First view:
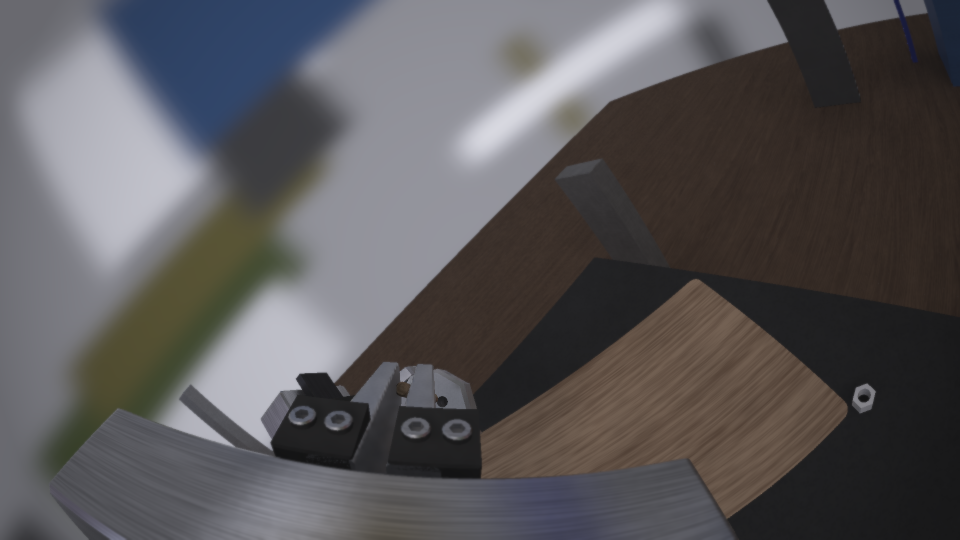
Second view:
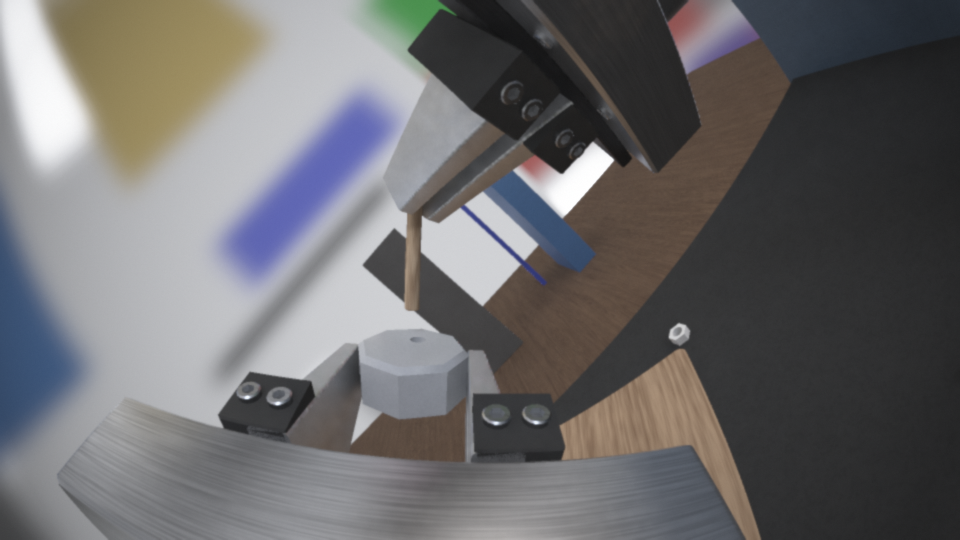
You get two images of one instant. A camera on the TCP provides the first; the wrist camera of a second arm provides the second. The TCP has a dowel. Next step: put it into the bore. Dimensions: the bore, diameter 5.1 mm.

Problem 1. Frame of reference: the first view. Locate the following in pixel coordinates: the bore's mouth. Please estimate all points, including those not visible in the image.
(442, 401)
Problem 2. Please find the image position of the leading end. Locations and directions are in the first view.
(432, 398)
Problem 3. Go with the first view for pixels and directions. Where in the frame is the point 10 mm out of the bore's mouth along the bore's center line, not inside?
(436, 402)
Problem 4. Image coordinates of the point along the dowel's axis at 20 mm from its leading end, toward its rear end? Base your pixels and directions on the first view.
(420, 395)
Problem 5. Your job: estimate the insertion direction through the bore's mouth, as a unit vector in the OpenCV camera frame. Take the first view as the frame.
[0.16, 0.33, 0.93]
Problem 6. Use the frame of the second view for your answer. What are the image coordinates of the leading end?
(411, 310)
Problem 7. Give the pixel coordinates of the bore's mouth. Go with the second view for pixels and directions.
(417, 339)
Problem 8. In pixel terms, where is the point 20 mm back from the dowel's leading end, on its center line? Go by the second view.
(413, 247)
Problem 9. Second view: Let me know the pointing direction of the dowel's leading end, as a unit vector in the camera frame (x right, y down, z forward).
[-0.04, 1.00, 0.06]
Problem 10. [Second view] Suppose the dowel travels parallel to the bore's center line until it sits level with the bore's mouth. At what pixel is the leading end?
(411, 339)
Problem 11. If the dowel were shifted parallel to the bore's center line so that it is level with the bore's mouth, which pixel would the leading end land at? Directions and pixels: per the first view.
(439, 398)
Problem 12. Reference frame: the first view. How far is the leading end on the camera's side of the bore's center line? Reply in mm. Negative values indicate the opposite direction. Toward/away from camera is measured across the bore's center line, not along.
-1.3
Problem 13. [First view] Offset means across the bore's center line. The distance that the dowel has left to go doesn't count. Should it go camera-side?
Yes.
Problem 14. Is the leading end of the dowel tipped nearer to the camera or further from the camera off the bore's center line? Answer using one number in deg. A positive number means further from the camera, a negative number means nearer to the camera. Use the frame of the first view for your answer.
4.1
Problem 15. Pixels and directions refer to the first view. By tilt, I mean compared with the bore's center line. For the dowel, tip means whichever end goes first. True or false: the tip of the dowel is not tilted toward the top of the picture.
True
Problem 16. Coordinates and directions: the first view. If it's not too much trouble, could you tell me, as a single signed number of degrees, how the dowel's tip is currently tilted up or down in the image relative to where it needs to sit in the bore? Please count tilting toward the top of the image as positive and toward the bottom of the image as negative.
-4.5°
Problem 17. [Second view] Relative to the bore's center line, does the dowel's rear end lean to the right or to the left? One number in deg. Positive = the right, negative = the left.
-0.3
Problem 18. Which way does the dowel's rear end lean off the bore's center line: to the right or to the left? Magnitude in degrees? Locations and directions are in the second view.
0.3° left
